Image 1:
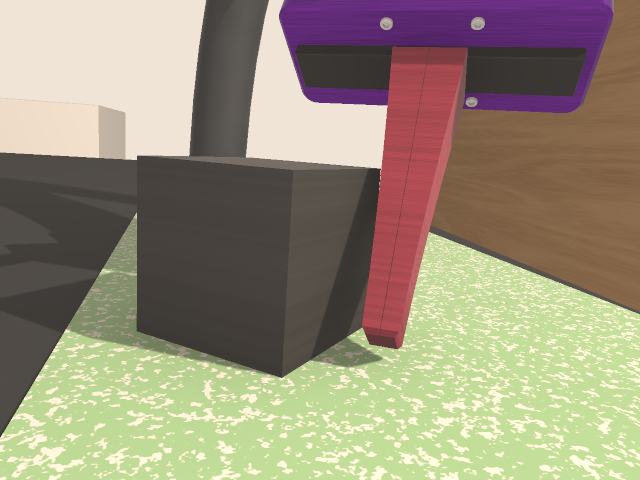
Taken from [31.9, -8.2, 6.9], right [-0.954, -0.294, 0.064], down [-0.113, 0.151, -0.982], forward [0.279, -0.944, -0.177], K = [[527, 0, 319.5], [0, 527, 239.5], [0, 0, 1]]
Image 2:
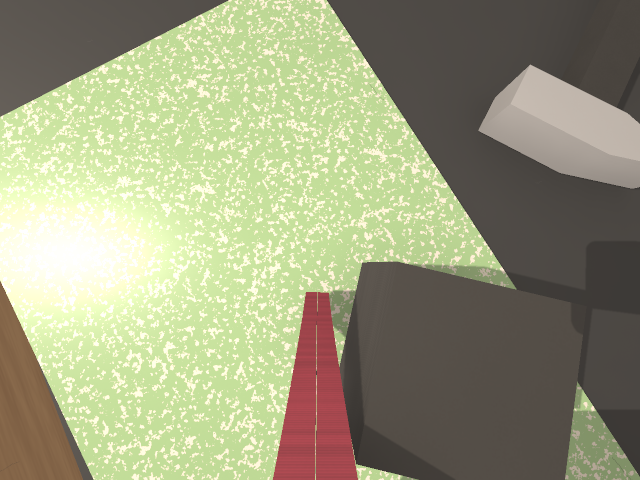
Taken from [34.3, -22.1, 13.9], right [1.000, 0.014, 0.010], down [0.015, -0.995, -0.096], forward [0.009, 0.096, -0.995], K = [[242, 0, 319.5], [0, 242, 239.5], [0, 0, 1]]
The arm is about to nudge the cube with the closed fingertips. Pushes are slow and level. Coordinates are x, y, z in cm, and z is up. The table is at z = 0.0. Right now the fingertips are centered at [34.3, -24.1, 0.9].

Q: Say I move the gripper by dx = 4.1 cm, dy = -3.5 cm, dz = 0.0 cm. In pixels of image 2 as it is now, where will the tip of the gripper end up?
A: [395, 370]

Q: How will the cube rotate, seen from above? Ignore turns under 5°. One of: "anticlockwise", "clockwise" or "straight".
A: anticlockwise

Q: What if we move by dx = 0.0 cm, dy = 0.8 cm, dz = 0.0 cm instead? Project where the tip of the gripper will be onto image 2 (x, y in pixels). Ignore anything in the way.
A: [317, 285]
